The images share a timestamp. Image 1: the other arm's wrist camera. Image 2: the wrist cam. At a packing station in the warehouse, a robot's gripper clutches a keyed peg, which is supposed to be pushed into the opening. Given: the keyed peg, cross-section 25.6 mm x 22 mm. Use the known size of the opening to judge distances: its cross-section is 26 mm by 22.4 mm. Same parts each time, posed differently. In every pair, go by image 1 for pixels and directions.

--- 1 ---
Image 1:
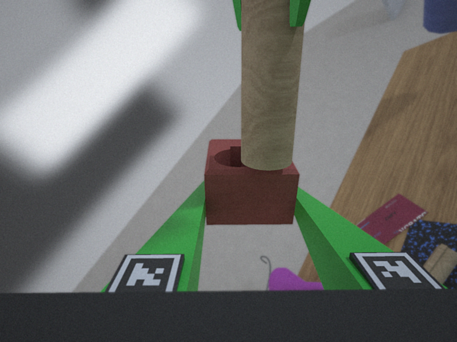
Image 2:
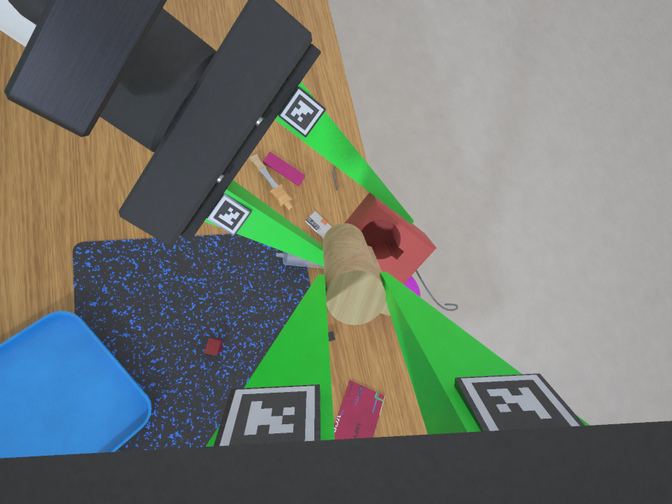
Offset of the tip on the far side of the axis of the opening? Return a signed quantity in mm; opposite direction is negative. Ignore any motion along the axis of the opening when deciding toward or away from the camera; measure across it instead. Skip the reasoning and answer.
-13.9
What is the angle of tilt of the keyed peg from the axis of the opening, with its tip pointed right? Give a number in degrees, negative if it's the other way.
1
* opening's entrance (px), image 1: (236, 157)
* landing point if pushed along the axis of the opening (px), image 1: (265, 171)

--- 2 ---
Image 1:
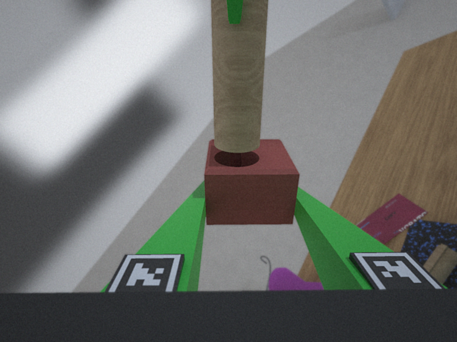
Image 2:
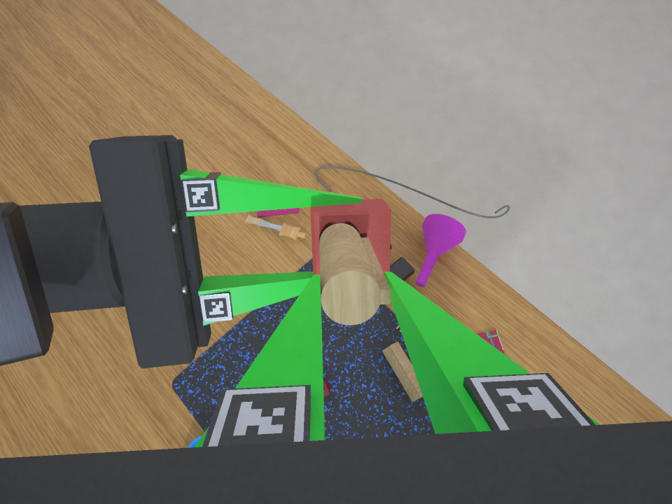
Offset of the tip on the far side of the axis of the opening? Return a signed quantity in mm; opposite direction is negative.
0.0
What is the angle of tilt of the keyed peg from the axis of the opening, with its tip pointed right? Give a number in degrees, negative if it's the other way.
0
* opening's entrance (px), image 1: (236, 157)
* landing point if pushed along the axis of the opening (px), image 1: (236, 157)

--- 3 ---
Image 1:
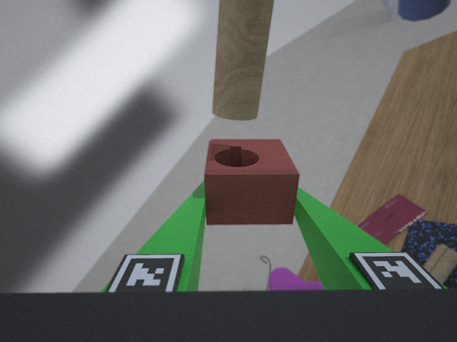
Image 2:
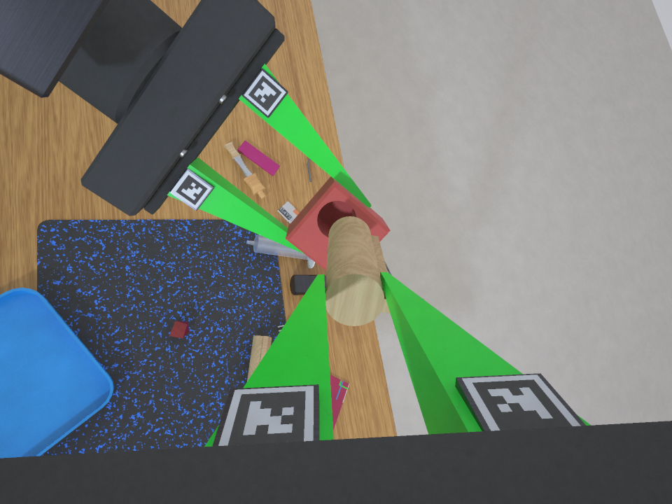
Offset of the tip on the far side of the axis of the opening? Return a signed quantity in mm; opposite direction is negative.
6.5
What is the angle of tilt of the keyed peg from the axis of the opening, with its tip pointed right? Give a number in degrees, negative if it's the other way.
-5
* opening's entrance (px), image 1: (236, 157)
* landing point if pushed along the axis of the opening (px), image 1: (234, 152)

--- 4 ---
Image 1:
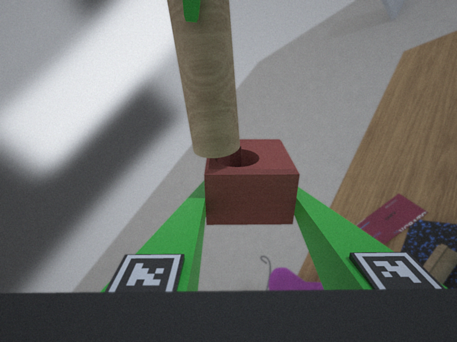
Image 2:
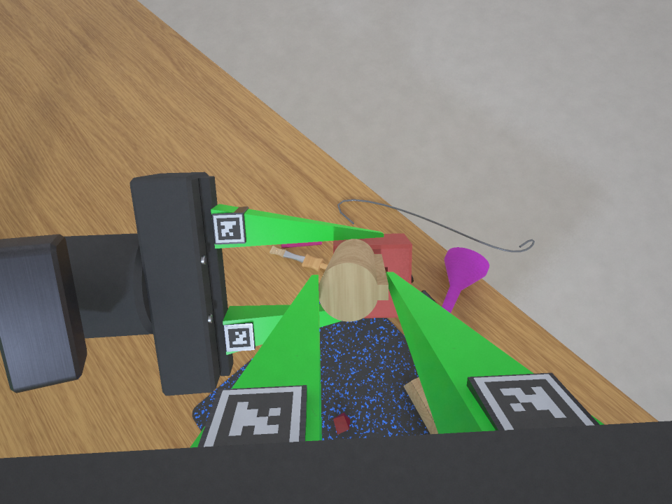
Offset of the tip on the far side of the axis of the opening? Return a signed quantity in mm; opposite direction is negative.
-4.1
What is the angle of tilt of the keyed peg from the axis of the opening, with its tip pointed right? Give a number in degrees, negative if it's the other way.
5
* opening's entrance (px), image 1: (236, 157)
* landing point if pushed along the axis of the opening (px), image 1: (216, 160)
